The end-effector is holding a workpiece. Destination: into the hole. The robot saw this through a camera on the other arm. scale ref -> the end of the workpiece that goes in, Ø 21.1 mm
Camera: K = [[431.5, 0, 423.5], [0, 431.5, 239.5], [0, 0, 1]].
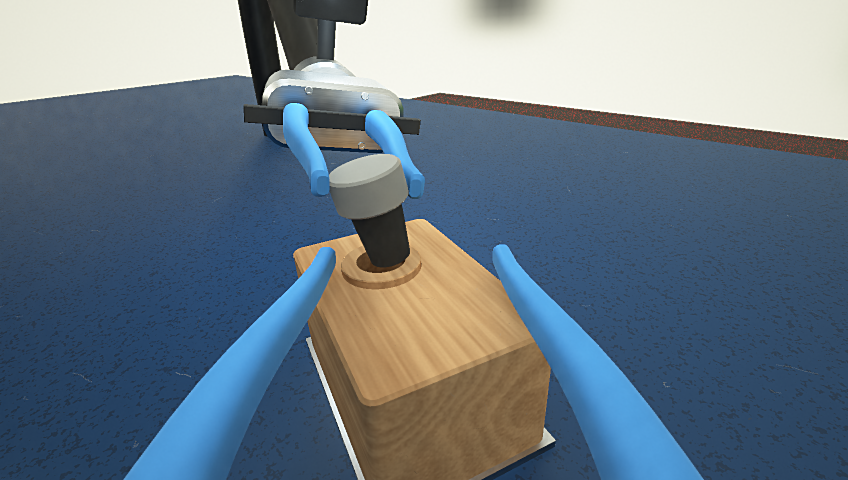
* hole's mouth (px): (381, 259)
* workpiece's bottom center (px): (390, 255)
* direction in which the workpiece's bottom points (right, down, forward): [0.23, 0.84, 0.49]
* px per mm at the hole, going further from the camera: 1.1
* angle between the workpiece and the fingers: 89 deg
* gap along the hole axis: 3.3 mm
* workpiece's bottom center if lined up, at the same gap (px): (380, 253)

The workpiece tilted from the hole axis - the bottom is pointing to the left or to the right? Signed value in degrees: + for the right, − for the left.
11

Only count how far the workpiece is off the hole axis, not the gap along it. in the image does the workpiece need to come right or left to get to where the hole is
left

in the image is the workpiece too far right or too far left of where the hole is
too far right

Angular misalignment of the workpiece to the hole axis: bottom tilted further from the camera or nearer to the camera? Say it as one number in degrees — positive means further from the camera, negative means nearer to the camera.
1

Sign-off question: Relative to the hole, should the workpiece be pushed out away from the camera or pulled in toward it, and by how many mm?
Out away from the camera, 3.0 mm
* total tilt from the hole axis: 11 deg
